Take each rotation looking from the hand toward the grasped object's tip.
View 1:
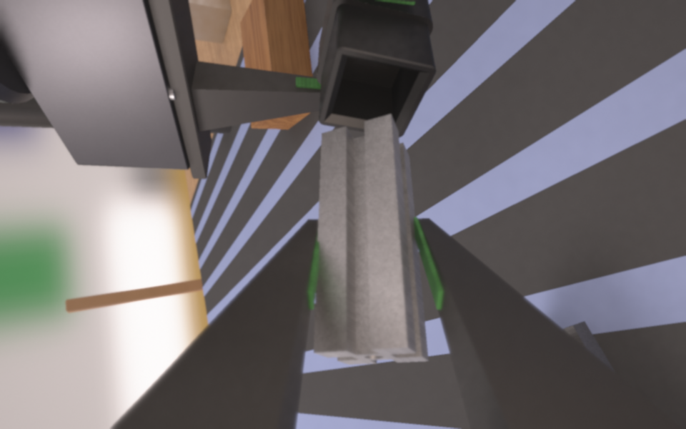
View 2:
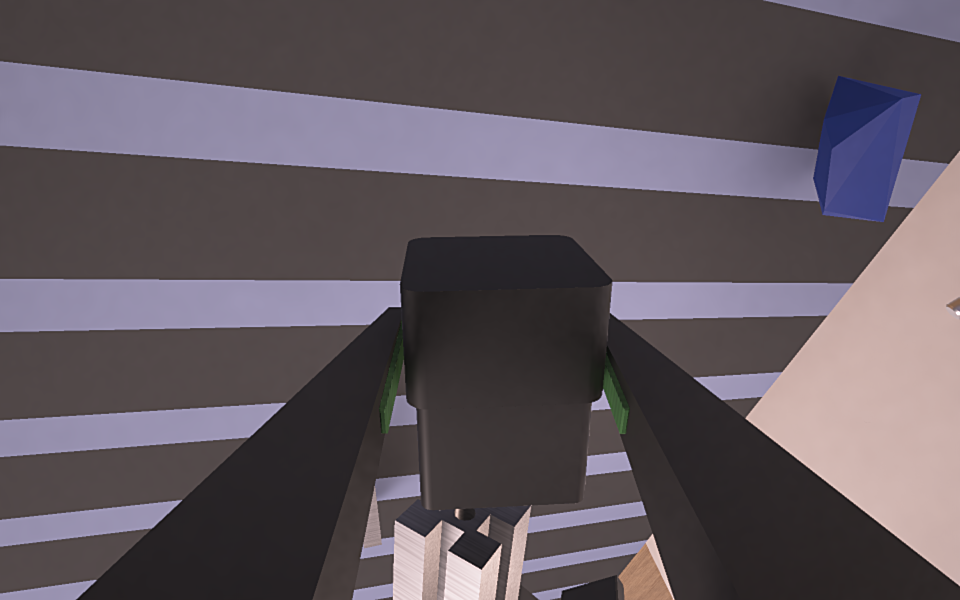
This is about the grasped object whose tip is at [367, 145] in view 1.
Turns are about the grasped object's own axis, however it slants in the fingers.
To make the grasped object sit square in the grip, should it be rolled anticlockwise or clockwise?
Clockwise
